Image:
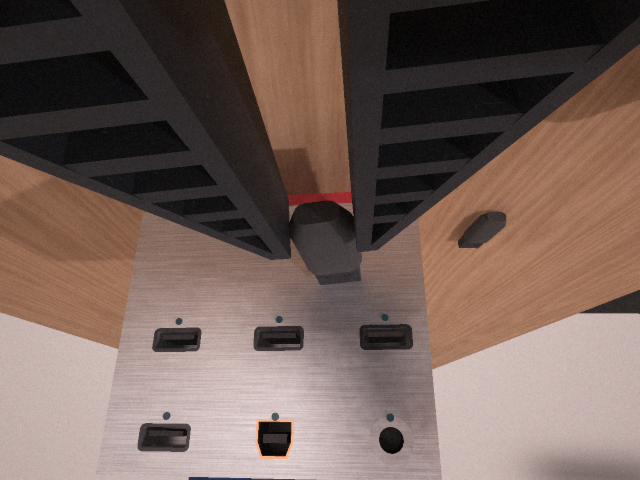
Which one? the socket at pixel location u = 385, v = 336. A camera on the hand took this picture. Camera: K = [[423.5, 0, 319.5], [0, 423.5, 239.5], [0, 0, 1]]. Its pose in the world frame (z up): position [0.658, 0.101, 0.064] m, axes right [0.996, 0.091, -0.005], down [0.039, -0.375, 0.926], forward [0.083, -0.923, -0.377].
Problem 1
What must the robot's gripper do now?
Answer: Swing the grasped USB drive's rear end 3 degrees right and 3 degrees down in the image, pivoting on its tip. Roll it 4 degrees clockwise, as seen from its rear end. Shift the grasped USB drive 12.1 mm right and 17.2 mm down in the image. Then slide it straight in.

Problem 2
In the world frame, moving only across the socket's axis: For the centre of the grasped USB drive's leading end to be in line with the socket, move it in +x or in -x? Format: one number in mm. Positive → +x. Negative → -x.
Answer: 12.0

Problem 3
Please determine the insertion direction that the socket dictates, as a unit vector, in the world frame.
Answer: [0.20, -0.98, 0.00]

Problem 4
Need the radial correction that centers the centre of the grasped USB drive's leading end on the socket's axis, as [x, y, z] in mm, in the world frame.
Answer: [12.0, 2.5, 17.2]

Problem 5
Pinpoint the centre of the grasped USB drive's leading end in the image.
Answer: (340, 275)

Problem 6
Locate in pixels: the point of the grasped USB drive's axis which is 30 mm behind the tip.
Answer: (322, 230)

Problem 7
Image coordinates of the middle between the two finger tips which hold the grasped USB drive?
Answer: (321, 225)

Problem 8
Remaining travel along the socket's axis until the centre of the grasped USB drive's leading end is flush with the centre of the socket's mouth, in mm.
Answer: Hard to tell when looking along the axis: about 0 to 7 mm. A side view would help.

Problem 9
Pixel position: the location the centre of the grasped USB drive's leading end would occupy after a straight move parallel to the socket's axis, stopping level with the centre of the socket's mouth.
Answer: (340, 278)
